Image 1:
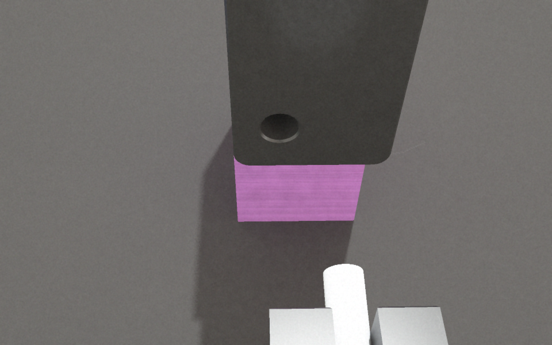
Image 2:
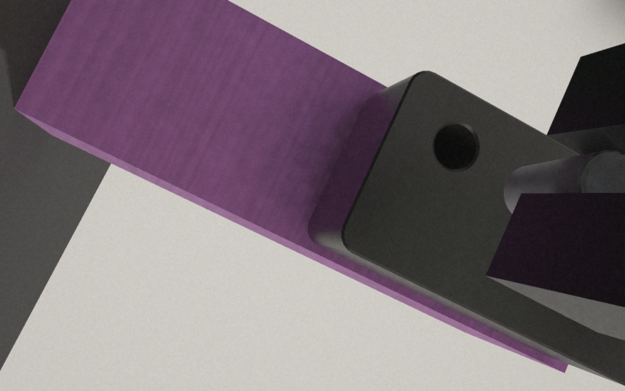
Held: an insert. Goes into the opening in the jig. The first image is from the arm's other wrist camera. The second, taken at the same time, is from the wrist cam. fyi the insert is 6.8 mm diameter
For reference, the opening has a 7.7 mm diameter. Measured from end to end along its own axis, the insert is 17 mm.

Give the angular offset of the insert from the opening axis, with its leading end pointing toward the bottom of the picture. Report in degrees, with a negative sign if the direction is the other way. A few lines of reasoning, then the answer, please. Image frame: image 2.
Leading end at (530, 193)
10 mm back along its center line: (573, 188)
If it were straight, that would be at (580, 192)
The difference has a component of 4.1 px toward the top of the picture
At about 9.39 px/mm, that's 4.1 / 9.39 = 0.4 mm
Its back end leans asin(0.4 / 10) = 2° that way, so its leading end points toward the bottom of the picture
=> 2
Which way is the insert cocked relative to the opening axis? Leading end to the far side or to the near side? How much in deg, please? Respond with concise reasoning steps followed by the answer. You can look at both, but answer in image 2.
If it were straight, the insert would be seen about 31° from end-on
It's seen about 26° from end-on
Its back end leans 31 - 26 = 5° to the near side, so its leading end points to the far side
=> far side, 5°
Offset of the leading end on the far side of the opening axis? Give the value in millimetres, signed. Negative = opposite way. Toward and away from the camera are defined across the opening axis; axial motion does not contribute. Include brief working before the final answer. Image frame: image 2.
Image 2: leading end at (530, 193), opening at (456, 146)
Image 1: leading end at (343, 272), opening at (279, 128)
Let g be the gap along the axis, d the offset away from image 2's camera, and s the offset downward in image 2
s ≈ 7.7 mm
In image 2 it looks 7.6 mm out along the axis: 0.43 g + 0.9 d - 0.07 s = 7.6
In image 1 it looks 24.7 mm out along the axis: 0.73 g - 0.59 d - 0.34 s = 24.7
Solving: g = 32.3 mm, d = -6.4 mm
=> -6.4
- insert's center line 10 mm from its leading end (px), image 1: (348, 330)
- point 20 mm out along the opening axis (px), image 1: (282, 210)
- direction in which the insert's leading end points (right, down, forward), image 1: [-0.02, -0.83, 0.56]
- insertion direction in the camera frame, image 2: [-0.22, 0.01, 0.98]
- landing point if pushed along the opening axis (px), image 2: (426, 196)
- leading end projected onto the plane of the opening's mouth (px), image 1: (328, 132)
